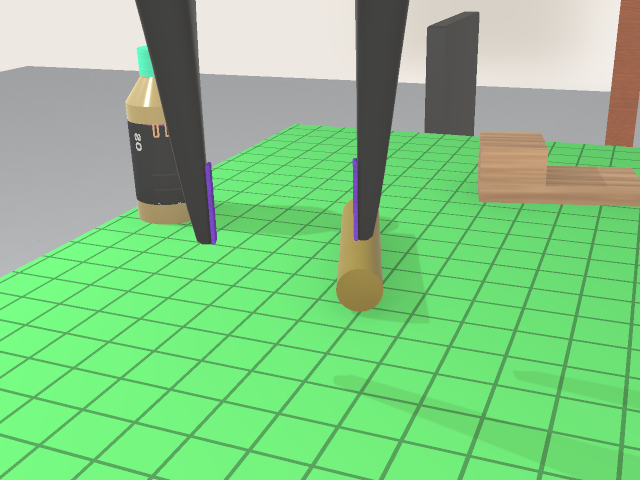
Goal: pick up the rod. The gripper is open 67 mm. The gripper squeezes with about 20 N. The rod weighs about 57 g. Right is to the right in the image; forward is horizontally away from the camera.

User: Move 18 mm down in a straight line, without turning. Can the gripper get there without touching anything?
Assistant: Yes
